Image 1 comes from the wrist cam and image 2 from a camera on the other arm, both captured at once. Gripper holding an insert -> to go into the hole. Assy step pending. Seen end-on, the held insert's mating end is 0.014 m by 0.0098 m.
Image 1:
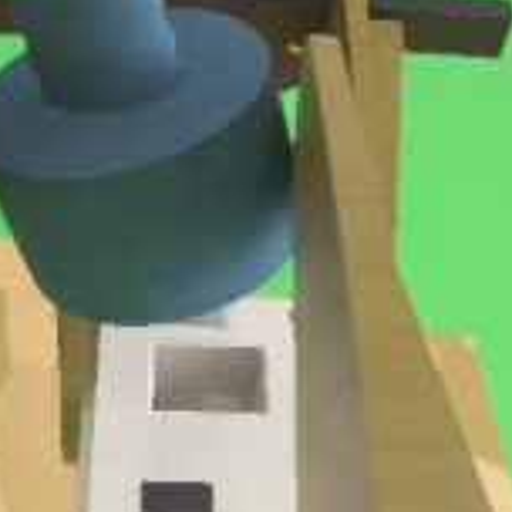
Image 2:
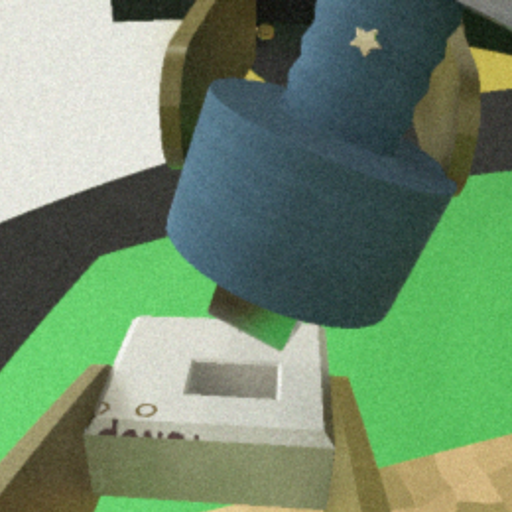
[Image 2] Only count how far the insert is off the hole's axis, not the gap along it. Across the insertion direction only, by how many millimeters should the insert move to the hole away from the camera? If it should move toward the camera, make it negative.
+3.1 mm
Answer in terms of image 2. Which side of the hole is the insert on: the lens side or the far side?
the lens side
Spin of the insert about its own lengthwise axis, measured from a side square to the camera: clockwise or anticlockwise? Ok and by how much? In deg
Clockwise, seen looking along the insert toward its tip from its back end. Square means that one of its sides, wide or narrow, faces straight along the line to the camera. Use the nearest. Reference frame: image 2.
clockwise, 10 degrees
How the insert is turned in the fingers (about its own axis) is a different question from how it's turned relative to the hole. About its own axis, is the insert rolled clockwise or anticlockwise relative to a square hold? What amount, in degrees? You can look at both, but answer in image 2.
clockwise, 15 degrees
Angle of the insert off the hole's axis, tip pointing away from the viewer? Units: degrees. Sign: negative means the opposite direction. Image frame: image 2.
7
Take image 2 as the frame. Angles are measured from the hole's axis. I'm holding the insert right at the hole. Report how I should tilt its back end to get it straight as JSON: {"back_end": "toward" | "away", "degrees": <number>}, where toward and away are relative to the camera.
{"back_end": "away", "degrees": 7}
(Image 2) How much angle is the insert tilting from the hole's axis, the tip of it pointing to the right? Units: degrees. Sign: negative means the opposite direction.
-17
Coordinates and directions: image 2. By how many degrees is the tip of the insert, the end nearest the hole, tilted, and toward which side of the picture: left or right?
17° to the left
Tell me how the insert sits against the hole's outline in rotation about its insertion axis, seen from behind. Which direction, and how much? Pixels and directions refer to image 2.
Clockwise, 18 degrees
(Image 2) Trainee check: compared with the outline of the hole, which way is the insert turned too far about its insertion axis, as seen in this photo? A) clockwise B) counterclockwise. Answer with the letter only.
A
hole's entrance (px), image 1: [208, 375]
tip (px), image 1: [189, 300]
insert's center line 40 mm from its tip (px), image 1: [101, 55]
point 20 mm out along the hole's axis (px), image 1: [218, 284]
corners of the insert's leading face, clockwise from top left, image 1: [156, 273], [244, 278], [224, 328], [134, 321]
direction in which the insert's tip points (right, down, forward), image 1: [0.26, 0.73, 0.63]
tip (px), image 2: [254, 321]
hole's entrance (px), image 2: [234, 377]
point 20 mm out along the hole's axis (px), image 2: [236, 276]
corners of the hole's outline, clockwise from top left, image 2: [195, 359], [278, 363], [277, 397], [186, 392]
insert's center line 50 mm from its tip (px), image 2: [375, 40]
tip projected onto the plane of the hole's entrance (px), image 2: [251, 387]
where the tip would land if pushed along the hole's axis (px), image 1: [185, 358]
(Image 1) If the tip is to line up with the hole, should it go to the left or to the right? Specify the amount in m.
right, 0.0036 m
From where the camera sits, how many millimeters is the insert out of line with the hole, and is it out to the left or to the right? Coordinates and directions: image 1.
3.6 mm, to the left
